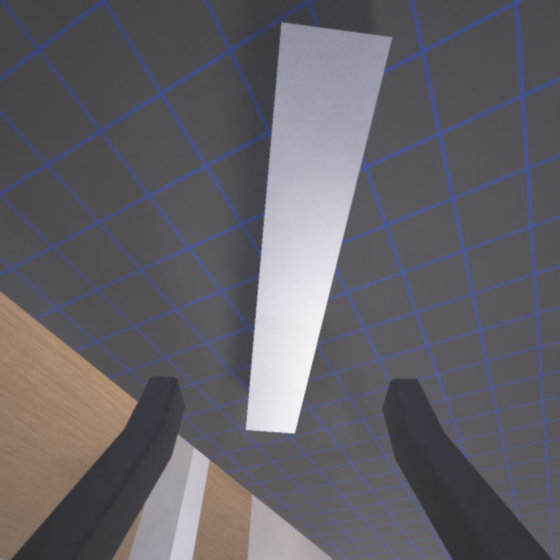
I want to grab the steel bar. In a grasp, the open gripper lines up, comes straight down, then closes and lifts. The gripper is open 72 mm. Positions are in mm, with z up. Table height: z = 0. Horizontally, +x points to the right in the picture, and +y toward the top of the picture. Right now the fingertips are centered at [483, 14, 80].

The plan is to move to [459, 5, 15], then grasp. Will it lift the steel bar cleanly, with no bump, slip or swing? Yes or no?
No

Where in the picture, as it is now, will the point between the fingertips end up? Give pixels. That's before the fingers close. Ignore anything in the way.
[237, 297]
